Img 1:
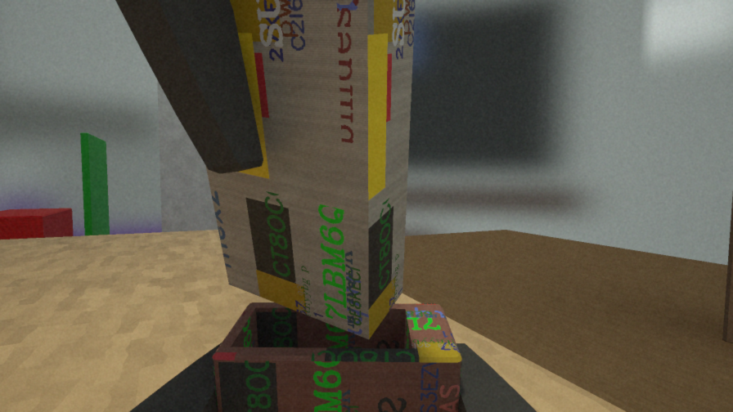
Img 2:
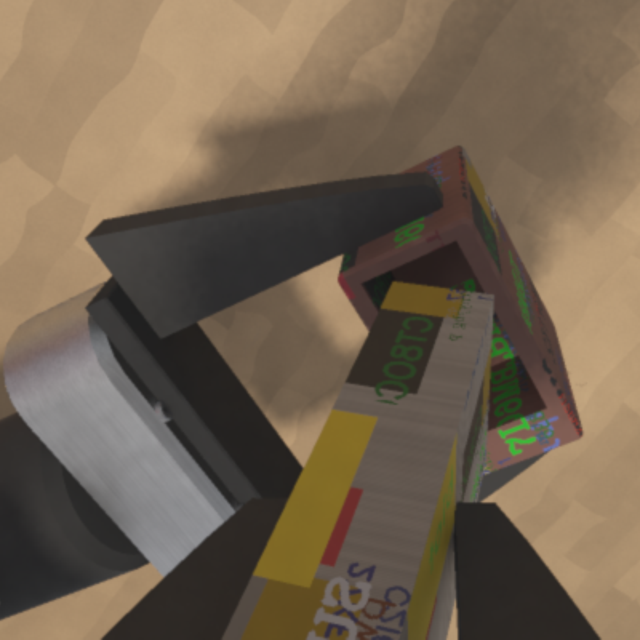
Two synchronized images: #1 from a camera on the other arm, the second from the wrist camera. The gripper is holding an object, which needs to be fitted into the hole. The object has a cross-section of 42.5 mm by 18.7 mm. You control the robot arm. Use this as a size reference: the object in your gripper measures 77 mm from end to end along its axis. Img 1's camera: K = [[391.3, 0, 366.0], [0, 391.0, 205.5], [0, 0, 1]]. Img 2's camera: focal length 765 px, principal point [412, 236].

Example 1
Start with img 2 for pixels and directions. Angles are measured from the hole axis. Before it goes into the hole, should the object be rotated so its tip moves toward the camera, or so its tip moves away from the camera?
It should be rotated so its tip moves away from the camera.
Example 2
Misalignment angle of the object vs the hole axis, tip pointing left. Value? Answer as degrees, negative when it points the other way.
-13.0
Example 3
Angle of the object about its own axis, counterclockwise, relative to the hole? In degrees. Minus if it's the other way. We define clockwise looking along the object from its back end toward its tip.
-27.4
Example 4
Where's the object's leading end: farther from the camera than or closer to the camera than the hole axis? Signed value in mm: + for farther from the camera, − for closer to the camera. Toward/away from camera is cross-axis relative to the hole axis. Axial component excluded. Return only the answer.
-1
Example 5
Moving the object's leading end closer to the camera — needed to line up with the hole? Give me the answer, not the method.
No
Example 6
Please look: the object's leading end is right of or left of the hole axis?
Left
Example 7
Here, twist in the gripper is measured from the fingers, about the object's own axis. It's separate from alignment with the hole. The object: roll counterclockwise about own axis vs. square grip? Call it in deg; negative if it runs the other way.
0.7
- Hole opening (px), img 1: [326, 326]
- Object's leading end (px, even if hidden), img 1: [314, 290]
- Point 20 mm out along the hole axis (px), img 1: [324, 257]
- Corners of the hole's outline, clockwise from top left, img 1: [255, 307], [405, 308], [412, 348], [230, 346]
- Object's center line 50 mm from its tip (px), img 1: [299, 98]
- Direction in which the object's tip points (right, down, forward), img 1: [0.01, 0.90, 0.43]
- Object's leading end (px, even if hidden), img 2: [443, 374]
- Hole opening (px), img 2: [457, 348]
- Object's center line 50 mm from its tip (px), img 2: [369, 603]
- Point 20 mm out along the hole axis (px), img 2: [460, 407]
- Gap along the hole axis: 11 mm
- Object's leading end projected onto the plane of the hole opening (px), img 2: [442, 342]
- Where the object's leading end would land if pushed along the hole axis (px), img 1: [315, 330]
